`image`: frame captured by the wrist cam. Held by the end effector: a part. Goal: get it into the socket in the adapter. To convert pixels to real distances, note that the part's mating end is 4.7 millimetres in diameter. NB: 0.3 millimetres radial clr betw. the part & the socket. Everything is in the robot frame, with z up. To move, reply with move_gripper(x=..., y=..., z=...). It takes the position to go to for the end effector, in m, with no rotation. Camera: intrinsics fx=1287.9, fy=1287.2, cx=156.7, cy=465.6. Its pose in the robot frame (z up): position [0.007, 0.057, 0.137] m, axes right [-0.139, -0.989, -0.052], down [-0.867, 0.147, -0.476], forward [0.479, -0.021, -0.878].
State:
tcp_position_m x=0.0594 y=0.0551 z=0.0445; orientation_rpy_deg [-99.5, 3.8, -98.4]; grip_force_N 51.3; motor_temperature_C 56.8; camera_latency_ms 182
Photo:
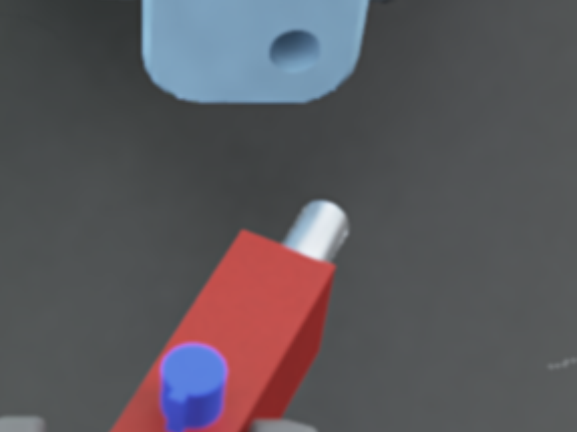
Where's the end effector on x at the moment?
0.0594 m
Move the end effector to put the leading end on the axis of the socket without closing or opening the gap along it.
move_gripper(x=0.0599, y=0.0569, z=0.0471)
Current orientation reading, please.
[-99.5, 3.8, -98.4]
